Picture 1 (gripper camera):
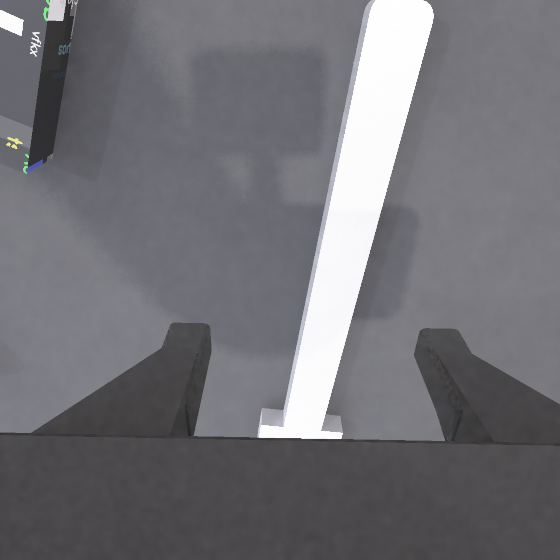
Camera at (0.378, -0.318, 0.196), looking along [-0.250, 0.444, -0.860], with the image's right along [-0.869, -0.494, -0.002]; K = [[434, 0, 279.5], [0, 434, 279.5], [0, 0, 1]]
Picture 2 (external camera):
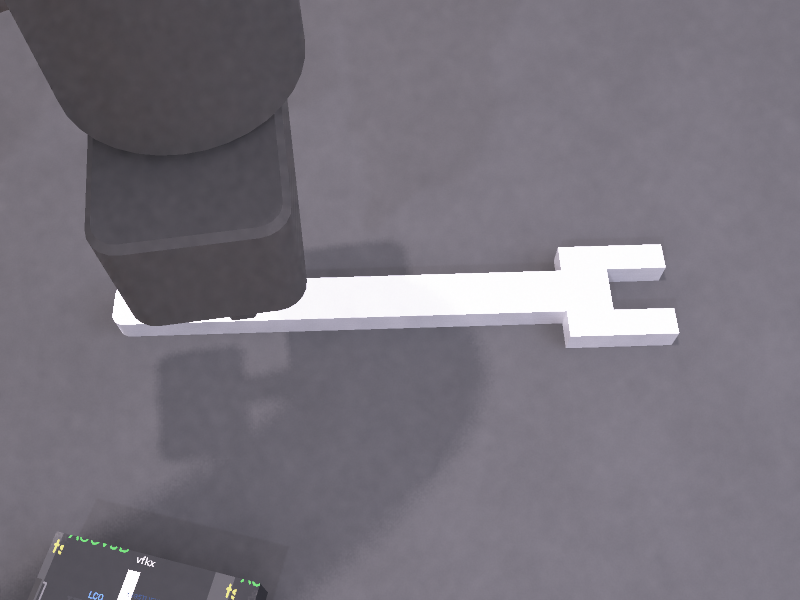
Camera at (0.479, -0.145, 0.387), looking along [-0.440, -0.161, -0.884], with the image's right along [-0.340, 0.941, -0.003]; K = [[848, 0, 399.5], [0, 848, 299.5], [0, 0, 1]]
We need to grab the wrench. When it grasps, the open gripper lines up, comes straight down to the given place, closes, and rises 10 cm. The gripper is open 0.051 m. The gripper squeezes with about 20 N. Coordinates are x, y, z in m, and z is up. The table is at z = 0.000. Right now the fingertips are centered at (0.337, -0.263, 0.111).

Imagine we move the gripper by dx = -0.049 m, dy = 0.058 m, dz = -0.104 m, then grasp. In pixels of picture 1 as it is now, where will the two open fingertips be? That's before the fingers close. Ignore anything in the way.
(274, 327) and (368, 329)

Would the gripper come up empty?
No
